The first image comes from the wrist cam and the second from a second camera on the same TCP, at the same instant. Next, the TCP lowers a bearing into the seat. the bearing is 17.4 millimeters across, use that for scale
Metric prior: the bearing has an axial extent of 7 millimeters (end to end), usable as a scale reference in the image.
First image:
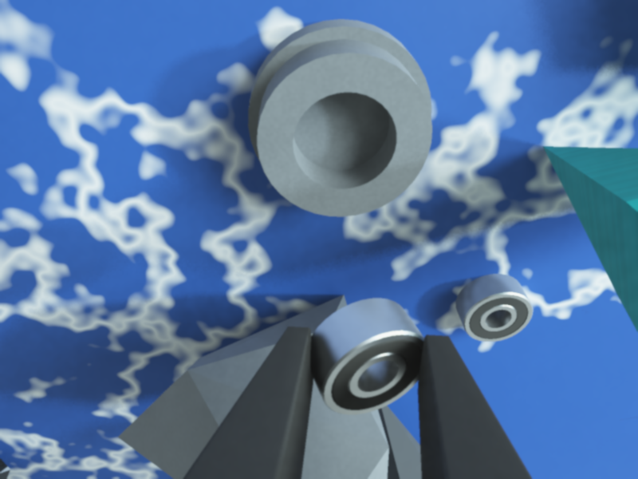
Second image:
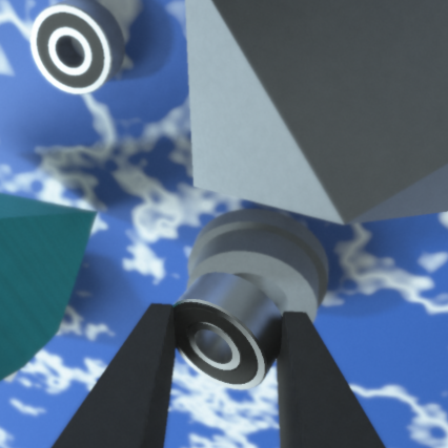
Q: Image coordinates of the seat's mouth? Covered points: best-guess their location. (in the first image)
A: (345, 143)
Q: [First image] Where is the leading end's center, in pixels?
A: (357, 340)
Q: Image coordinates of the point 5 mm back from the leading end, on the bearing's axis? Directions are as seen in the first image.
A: (371, 364)
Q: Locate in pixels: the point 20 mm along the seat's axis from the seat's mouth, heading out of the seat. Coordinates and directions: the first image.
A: (360, 205)
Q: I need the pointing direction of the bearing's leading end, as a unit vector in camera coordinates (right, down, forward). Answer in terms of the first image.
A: [-0.35, -0.56, 0.75]
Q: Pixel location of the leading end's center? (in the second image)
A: (235, 316)
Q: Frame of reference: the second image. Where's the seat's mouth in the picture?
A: (249, 302)
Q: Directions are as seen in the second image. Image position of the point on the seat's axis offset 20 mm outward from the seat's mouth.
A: (233, 373)
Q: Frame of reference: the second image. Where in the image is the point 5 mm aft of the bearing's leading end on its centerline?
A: (220, 337)
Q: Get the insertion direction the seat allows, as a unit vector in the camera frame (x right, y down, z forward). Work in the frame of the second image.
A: [0.28, -0.56, 0.78]
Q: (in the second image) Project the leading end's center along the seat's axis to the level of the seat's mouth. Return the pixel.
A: (258, 227)
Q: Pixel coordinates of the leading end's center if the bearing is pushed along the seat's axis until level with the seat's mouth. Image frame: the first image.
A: (342, 244)
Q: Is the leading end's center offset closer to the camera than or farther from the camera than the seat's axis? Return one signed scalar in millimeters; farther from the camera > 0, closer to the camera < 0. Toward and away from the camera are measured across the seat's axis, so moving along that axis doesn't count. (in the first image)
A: 21
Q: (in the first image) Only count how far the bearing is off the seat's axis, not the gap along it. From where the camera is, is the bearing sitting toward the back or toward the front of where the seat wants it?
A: back
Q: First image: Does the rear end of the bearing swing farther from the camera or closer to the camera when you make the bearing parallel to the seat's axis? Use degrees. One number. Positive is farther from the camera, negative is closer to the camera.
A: -4
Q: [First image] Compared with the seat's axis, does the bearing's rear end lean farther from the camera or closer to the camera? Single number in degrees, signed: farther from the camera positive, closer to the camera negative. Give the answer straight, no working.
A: 4
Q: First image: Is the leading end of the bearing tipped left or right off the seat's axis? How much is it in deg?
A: Left, 17 degrees
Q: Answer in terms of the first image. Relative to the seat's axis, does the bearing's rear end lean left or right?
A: Right
